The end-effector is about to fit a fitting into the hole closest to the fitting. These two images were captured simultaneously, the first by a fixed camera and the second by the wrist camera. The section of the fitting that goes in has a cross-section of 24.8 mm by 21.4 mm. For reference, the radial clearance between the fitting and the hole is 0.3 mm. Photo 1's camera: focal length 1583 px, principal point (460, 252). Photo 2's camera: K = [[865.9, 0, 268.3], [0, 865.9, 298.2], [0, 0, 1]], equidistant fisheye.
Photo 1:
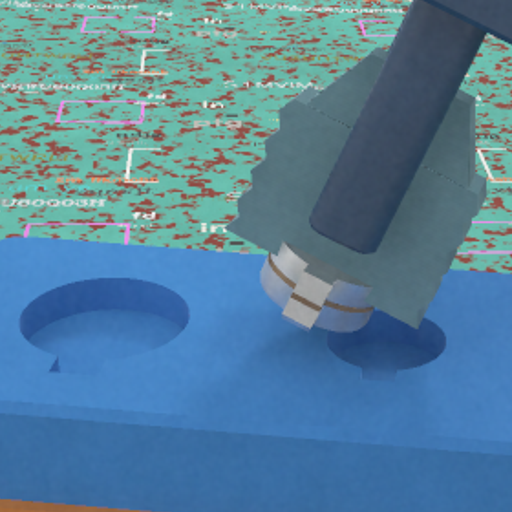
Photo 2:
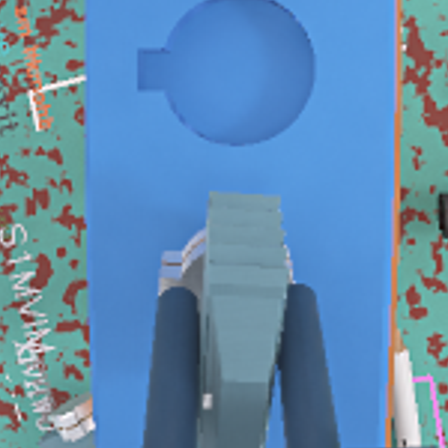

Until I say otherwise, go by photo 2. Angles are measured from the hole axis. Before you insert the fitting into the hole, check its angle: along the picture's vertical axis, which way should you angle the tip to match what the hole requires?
Down

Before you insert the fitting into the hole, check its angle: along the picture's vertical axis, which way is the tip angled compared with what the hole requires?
Up

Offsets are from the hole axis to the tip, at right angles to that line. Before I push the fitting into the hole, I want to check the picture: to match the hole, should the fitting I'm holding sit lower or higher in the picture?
lower

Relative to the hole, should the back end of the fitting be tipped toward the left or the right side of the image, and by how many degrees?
Toward the left side, 7 degrees

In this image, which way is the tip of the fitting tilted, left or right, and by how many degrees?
Left, 7 degrees

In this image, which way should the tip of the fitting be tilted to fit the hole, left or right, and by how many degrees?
Right, 7 degrees

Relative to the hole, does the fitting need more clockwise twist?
No.

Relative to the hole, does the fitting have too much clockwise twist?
Yes.

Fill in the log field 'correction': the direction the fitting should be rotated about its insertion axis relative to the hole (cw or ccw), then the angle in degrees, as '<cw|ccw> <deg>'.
ccw 6
